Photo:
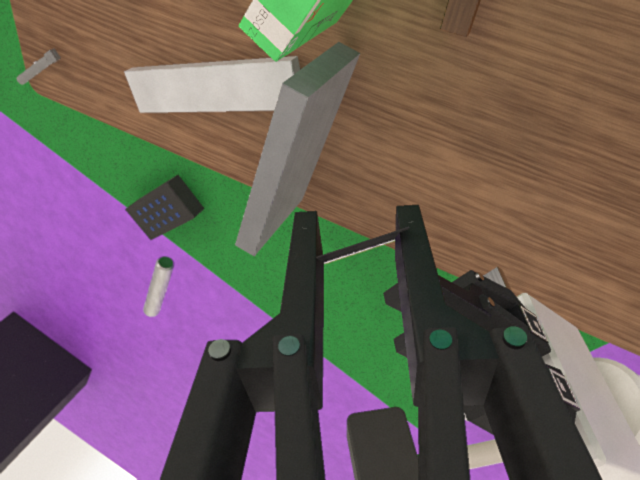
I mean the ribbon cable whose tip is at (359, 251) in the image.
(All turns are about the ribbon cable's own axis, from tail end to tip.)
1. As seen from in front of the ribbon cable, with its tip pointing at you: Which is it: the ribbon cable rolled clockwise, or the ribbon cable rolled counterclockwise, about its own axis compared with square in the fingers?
Clockwise
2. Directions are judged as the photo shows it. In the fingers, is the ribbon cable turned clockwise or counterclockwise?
Counterclockwise
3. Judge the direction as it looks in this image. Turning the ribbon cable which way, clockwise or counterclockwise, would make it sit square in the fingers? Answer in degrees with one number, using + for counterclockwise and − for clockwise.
-15
